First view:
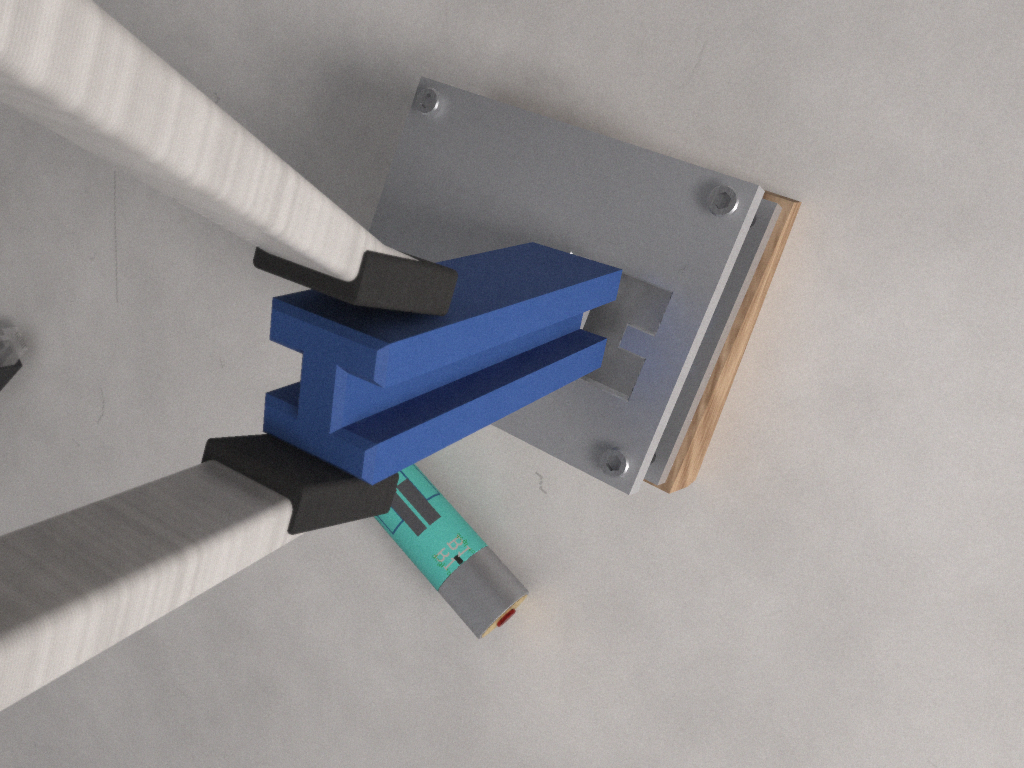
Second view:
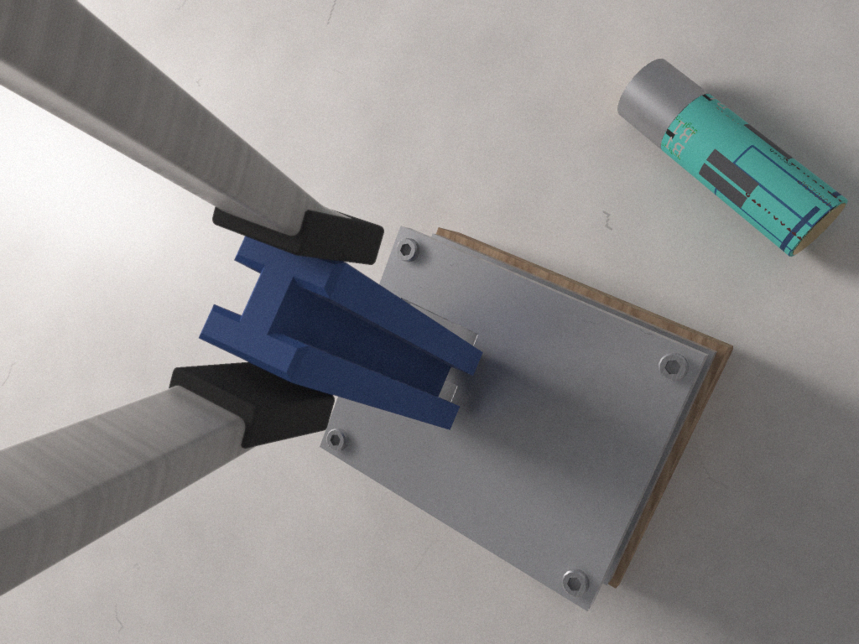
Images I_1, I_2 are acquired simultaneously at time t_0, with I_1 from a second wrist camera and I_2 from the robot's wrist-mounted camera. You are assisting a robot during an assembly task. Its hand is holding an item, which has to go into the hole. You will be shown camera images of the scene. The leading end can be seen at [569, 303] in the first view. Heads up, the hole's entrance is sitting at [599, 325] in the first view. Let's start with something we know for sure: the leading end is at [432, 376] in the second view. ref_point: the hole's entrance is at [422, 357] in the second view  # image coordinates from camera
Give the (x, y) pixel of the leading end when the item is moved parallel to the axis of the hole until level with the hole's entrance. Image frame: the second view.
[439, 375]
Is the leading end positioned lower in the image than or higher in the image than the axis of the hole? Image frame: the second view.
Lower
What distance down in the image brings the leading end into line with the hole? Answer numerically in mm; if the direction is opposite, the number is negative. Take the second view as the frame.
-6
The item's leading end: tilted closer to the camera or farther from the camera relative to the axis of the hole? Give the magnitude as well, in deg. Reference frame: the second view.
Farther, 7 degrees
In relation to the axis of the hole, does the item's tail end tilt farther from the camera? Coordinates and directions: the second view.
No
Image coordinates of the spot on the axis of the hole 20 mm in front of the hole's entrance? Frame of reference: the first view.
[564, 320]
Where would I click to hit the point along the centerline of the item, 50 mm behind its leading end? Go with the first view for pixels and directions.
[441, 348]
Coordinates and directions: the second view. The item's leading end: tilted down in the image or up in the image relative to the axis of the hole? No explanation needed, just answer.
Down
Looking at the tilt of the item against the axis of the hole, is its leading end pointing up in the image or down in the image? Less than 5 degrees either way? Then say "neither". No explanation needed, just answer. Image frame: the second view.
Down
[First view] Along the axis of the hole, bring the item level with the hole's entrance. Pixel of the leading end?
[576, 304]
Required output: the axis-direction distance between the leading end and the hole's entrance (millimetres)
4 mm
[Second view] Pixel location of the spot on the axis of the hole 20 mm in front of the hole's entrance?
[387, 361]
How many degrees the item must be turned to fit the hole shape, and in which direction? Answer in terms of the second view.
4° clockwise
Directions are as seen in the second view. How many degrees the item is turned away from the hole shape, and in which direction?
4° counterclockwise
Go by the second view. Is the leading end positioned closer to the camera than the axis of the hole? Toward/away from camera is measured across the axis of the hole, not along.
Yes
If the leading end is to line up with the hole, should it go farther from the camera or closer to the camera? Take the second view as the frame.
Farther
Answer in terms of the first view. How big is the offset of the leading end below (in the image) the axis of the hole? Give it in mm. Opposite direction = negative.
-4
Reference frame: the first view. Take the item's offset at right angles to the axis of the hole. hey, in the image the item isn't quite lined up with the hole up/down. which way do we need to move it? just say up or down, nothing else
down
